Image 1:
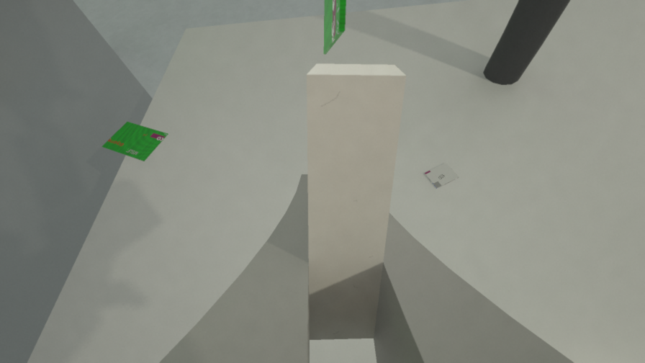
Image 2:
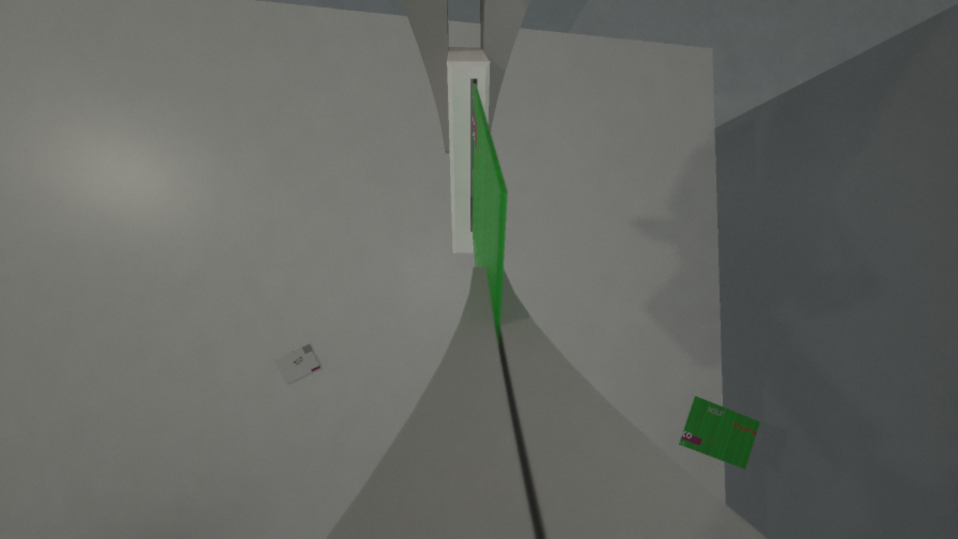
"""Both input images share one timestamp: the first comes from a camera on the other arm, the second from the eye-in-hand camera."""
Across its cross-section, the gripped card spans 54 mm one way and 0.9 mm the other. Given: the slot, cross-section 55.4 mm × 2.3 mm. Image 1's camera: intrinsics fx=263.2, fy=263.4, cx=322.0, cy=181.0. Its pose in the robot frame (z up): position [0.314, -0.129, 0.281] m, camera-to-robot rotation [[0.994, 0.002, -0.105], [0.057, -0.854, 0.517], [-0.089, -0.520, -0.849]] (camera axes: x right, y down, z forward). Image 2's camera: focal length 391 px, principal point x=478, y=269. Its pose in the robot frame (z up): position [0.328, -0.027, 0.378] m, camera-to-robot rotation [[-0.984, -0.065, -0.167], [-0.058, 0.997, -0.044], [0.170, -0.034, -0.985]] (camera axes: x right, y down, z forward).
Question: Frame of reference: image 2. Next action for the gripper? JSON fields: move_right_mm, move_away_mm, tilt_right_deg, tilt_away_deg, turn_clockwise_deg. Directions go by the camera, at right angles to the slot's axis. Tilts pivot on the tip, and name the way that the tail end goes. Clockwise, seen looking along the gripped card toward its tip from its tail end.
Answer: {"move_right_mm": 0.0, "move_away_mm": 0.0, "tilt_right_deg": 0, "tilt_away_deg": 0, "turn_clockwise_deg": 0}
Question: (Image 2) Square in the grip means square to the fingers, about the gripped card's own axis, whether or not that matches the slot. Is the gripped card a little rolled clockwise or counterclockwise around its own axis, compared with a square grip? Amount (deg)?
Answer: 0°
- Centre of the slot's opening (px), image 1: x=329, y=67
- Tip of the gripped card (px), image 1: x=330, y=47
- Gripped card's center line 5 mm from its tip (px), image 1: x=330, y=23
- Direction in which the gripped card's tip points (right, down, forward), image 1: [-0.01, 0.92, 0.38]
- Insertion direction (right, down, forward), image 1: [-0.01, 0.92, 0.38]
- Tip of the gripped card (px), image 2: x=474, y=167
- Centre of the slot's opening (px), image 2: x=473, y=163
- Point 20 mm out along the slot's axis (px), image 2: x=476, y=184
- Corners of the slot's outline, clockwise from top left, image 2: x=470, y=78, x=477, y=79, x=476, y=231, x=470, y=231
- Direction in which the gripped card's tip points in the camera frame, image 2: [-0.05, -0.56, 0.83]
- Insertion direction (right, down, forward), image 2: [-0.05, -0.56, 0.83]
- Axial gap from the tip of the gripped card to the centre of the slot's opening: 4.3 mm
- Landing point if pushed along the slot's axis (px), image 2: x=473, y=163
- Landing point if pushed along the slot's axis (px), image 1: x=329, y=67
